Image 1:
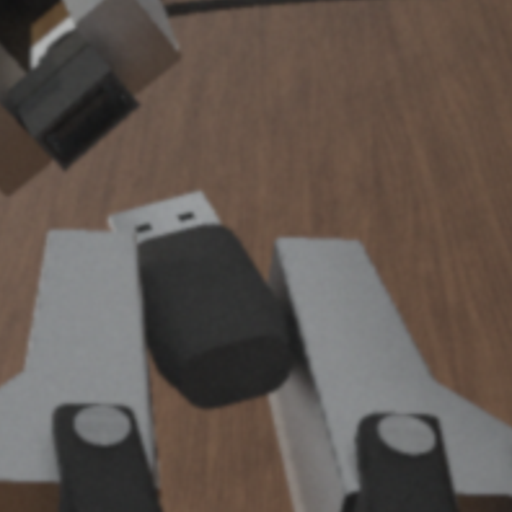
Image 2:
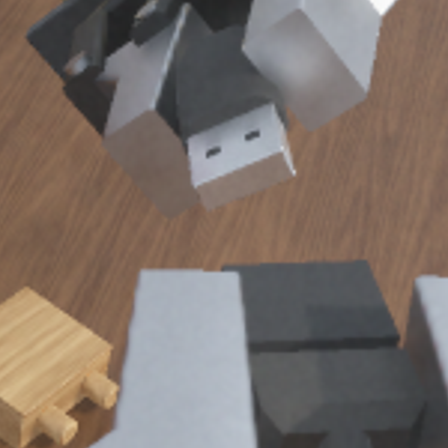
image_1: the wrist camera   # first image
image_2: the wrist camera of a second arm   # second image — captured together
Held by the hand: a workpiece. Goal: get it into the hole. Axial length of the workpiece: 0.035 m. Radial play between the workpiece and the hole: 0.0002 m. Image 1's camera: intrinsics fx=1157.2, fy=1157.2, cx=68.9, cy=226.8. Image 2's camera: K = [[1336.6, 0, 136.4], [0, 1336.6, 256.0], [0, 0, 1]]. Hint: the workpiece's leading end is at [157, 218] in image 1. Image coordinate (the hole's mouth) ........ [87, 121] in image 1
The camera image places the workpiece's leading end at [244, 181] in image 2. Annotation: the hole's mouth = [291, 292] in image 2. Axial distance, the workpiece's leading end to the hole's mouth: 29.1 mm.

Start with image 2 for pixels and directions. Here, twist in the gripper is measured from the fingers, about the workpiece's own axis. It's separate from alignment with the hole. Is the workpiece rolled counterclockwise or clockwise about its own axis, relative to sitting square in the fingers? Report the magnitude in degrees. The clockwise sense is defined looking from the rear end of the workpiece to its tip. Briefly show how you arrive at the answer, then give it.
Across its tip, its midline runs from [199, 200] to [289, 162]
Square in the fingers, that would run from [205, 209] to [283, 153]
So it's rolled about 15° counterclockwise
=> counterclockwise, 15 degrees
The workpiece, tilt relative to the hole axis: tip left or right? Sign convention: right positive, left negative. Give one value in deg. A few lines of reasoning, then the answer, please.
Tip at [244, 181]
30 mm back along its center line: [223, 70]
If it were straight, that would be at [209, 75]
The difference has a component of 15.1 px right
At about 7.15 px/mm, that's 15.1 / 7.15 = 2.1 mm
Its rear end leans asin(2.1 / 30) = 4° that way, so its tip points left
=> -4
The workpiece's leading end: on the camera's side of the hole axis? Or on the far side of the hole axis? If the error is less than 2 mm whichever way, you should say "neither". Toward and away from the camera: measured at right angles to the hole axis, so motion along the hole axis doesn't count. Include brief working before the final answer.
Image 2: tip at [244, 181], hole at [291, 292]
Image 1: tip at [157, 218], hole at [87, 121]
Let g be the gap along the axis, d the offset away from image 2's camera, and s the offset to the right in image 2
s ≈ -1.1 mm
In image 2 it looks 14.7 mm out along the axis: 0.6 g - 0.8 d - 0.01 s = 14.7
In image 1 it looks 14.8 mm out along the axis: 0.4 g + 0.89 d - 0.21 s = 14.8
Solving: g = 29.0 mm, d = 3.4 mm
=> far side
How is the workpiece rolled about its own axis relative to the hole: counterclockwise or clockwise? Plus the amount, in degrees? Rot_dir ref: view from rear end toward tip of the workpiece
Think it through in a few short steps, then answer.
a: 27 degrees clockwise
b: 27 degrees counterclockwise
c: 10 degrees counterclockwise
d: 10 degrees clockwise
Across its tip, its midline runs from [199, 200] to [289, 162]
Matched to the hole, that would run from [195, 181] to [293, 181]
So it's rolled about 27° clockwise
=> a
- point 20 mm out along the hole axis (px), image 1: [122, 171]
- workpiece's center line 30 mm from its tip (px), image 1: [222, 345]
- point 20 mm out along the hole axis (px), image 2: [258, 194]
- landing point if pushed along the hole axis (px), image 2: [289, 320]
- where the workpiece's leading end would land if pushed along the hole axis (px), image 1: [101, 138]
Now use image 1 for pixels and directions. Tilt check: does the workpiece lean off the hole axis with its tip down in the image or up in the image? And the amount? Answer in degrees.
up, 1 degree
